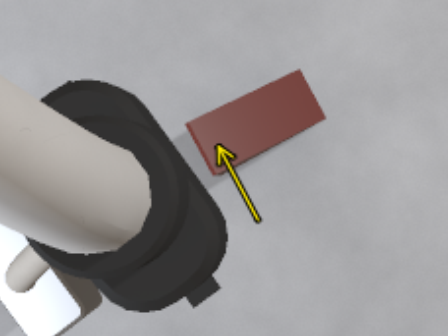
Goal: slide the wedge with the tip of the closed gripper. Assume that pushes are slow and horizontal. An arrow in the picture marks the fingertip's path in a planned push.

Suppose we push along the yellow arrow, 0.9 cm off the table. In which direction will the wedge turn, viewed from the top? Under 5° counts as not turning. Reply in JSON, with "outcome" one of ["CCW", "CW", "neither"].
{"outcome": "CW"}
